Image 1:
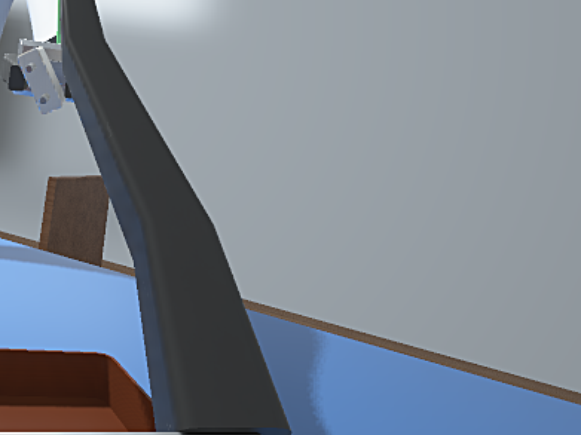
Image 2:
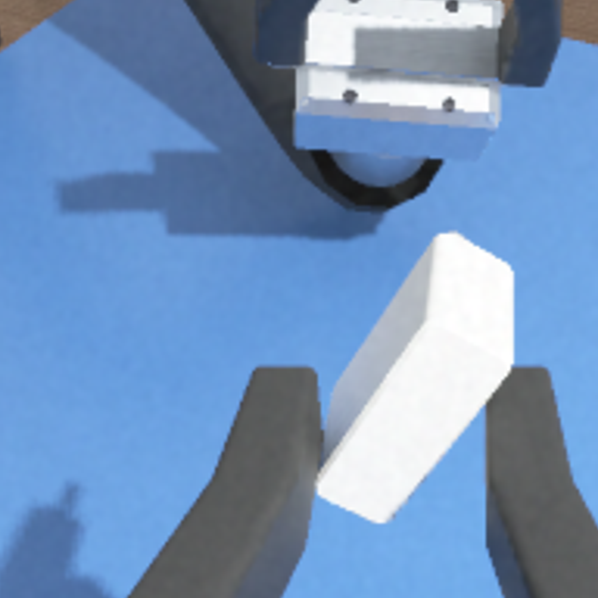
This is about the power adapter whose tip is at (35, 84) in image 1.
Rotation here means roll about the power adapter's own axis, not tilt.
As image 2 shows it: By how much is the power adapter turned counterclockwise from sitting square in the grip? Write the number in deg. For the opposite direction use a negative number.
-32
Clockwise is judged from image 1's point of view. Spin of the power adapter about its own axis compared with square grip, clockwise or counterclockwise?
counterclockwise
